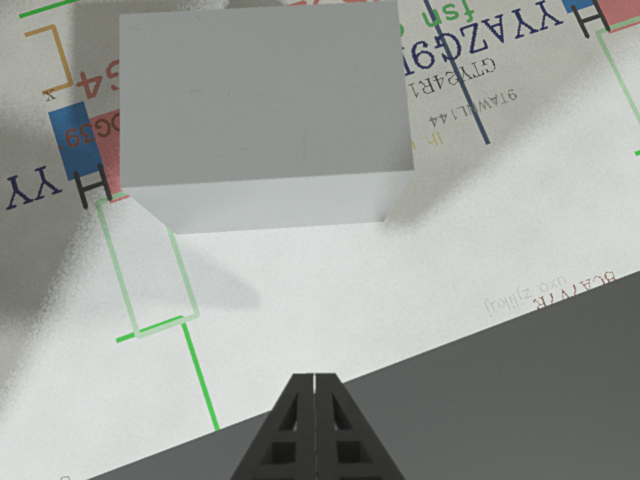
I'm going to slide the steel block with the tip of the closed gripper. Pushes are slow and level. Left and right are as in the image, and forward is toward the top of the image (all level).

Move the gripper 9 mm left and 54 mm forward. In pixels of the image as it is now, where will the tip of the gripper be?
[275, 153]

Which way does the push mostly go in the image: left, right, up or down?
up

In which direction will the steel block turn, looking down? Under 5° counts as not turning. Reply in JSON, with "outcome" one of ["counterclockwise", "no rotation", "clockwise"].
{"outcome": "no rotation"}
